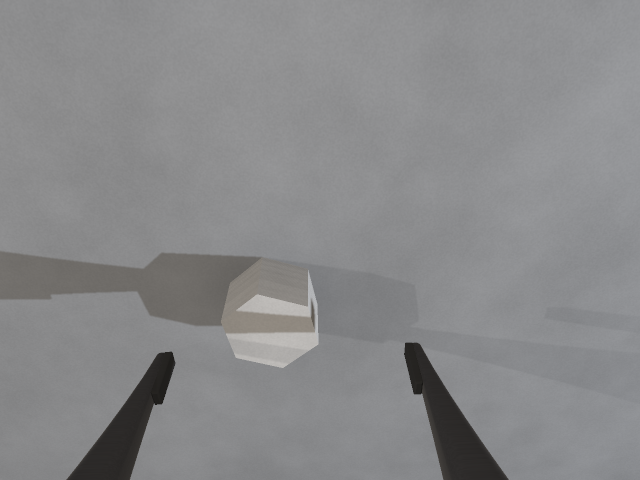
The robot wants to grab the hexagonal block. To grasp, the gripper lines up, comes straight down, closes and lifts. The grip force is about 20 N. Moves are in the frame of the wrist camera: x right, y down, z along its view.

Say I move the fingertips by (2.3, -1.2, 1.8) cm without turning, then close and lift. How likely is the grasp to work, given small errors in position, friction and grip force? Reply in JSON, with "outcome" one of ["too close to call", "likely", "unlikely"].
{"outcome": "unlikely"}

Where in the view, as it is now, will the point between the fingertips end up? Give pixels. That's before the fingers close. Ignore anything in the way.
(353, 310)

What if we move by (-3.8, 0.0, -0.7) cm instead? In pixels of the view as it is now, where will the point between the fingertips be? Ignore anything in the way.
(169, 356)
